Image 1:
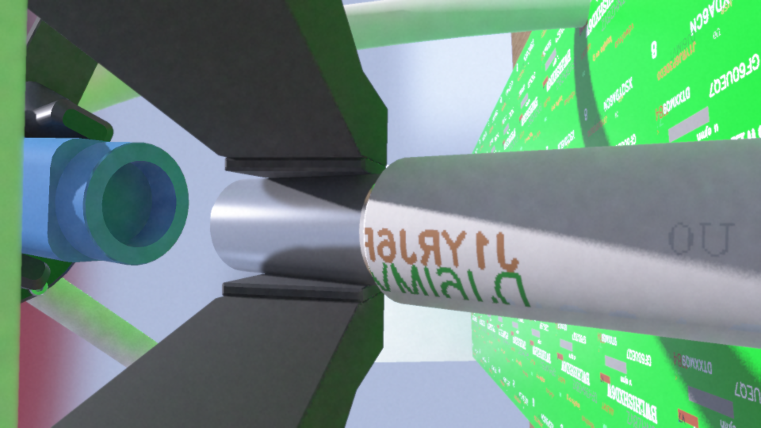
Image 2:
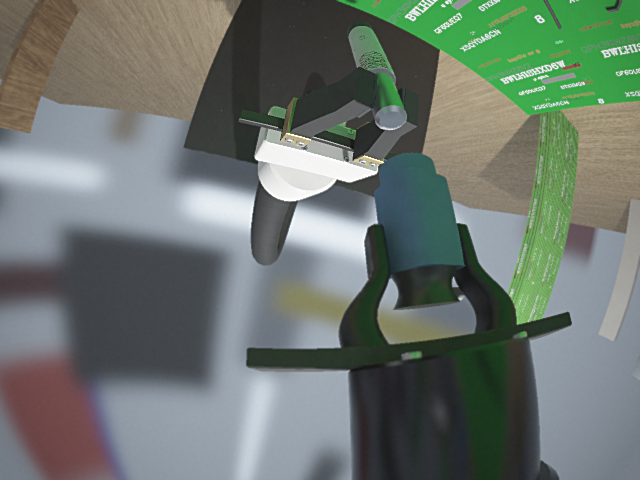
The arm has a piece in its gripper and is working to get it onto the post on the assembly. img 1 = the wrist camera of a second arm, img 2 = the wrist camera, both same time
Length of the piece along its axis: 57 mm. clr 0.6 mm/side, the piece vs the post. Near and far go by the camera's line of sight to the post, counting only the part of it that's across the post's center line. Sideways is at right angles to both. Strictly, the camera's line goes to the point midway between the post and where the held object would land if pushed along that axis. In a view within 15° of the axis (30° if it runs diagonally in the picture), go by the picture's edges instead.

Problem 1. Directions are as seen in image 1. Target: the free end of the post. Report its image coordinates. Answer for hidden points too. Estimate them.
(240, 224)

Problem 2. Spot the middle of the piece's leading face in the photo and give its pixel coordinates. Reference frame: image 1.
(141, 204)

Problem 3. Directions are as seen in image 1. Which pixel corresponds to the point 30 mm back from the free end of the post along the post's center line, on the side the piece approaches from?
(145, 221)

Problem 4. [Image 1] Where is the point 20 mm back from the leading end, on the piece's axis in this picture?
(80, 198)

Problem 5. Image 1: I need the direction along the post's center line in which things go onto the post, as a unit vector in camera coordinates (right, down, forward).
[0.79, 0.01, -0.62]

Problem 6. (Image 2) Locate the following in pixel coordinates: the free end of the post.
(391, 120)

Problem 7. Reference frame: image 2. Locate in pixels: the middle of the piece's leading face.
(406, 168)

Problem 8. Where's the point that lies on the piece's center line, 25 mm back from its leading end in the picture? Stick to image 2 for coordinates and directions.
(416, 223)

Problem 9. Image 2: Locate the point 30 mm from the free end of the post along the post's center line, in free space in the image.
(405, 168)

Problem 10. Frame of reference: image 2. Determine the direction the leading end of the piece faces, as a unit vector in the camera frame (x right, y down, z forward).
[-0.03, -0.95, 0.31]

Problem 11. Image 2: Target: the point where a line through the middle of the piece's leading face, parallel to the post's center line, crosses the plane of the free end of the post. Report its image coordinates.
(394, 127)

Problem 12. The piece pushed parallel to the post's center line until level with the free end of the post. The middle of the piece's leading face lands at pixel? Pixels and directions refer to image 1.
(229, 204)

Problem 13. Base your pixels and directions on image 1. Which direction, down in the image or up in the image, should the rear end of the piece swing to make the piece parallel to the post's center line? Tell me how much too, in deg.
3° down

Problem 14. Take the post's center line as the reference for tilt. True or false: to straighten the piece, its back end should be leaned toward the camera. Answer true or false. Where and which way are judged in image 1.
false

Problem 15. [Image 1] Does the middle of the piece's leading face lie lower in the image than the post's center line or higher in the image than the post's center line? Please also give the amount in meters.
0.0035 m higher

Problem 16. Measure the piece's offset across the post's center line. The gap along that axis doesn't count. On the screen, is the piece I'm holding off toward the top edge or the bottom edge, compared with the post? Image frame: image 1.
top

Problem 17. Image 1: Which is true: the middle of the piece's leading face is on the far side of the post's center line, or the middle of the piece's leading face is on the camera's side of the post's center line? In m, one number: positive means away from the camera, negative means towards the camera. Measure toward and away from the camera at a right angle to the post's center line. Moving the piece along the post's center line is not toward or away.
-0.0026

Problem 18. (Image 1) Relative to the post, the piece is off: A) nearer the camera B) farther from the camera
A

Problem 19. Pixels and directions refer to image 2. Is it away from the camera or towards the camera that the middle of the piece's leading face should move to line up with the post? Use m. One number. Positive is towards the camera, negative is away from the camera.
0.0043

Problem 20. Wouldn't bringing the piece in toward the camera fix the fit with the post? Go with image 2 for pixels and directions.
Yes

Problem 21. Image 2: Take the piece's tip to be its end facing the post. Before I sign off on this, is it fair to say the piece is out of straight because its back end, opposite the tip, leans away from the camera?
Yes

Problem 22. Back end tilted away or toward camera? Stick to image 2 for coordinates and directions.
away
